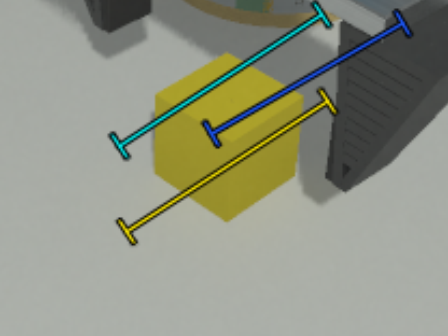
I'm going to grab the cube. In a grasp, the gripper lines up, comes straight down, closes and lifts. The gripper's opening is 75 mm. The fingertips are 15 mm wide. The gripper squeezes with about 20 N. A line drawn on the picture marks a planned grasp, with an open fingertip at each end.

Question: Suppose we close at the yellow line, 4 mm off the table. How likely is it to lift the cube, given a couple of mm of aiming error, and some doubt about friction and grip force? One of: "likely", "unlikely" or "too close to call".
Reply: likely
